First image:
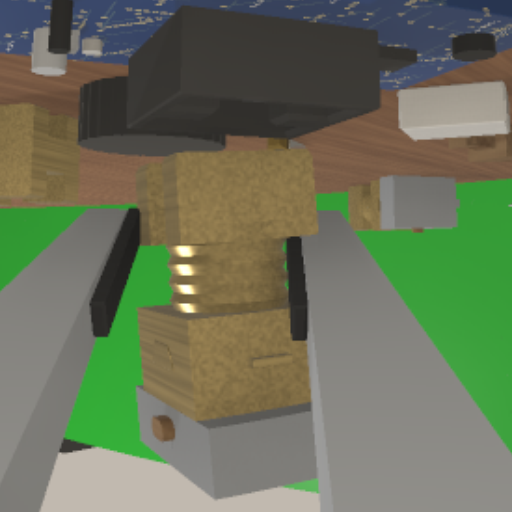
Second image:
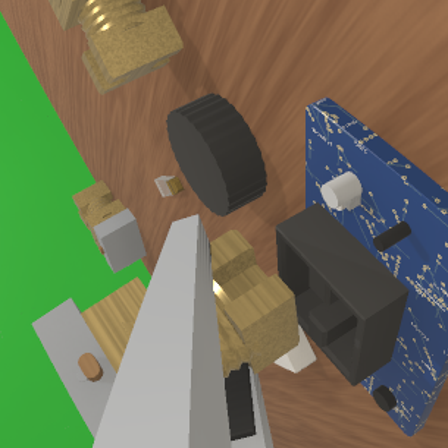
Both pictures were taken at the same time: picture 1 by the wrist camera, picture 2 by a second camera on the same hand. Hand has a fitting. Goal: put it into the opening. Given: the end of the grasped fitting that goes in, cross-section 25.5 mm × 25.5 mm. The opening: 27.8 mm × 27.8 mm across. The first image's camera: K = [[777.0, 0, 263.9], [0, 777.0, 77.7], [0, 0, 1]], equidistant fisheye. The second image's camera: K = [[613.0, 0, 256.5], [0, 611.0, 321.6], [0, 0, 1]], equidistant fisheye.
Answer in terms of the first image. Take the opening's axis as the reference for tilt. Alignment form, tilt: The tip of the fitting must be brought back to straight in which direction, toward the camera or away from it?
The tip must be brought back 2° away from the camera.
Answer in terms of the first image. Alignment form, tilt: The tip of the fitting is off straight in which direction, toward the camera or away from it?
The tip is off straight by 2° toward the camera.
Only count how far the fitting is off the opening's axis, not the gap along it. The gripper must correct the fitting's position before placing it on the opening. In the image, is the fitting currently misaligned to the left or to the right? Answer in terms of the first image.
To the left
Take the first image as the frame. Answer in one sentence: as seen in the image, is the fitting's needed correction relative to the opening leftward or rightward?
Its needed correction is rightward.
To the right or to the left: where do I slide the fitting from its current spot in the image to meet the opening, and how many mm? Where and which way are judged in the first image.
To the right, 4.6 mm
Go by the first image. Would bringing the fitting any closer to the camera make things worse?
No
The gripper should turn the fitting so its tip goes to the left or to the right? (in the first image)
So the tip goes to the right.
